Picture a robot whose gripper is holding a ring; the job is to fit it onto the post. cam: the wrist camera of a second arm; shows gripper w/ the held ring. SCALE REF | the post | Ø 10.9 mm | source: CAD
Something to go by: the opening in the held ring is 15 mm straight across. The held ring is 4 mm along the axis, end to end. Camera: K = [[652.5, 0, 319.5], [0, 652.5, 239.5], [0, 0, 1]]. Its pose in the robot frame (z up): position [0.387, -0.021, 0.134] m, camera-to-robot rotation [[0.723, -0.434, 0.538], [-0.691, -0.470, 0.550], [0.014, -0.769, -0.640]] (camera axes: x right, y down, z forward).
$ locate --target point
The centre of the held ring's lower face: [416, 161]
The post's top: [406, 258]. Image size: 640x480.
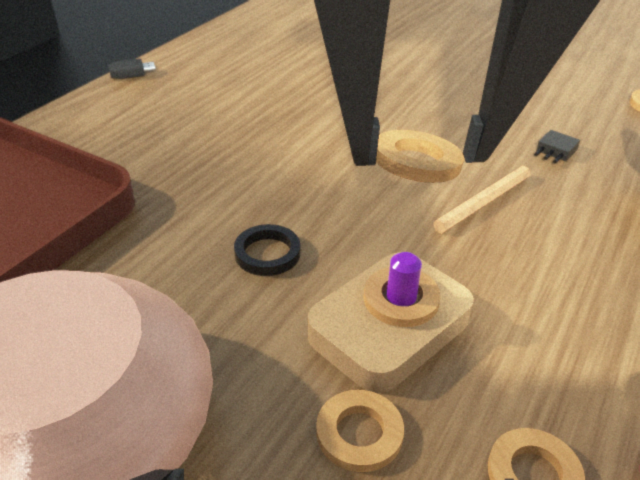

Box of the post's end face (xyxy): [396, 251, 416, 265]
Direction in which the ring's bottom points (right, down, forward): [-0.14, 0.83, 0.54]
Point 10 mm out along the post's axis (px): [409, 236]
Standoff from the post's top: 40 mm
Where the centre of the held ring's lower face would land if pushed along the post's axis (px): [403, 258]

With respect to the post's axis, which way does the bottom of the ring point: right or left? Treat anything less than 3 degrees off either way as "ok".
Left

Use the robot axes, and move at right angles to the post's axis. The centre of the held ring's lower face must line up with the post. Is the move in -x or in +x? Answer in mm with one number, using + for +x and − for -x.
1

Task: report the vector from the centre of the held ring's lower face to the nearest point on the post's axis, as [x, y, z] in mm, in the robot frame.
[0.7, -0.6, 0.0]

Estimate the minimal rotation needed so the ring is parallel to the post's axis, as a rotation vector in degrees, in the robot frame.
[0, -10, 0]

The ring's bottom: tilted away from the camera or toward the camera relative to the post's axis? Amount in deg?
Toward, 8 degrees

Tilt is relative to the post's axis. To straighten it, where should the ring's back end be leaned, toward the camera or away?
It should be leaned toward the camera.
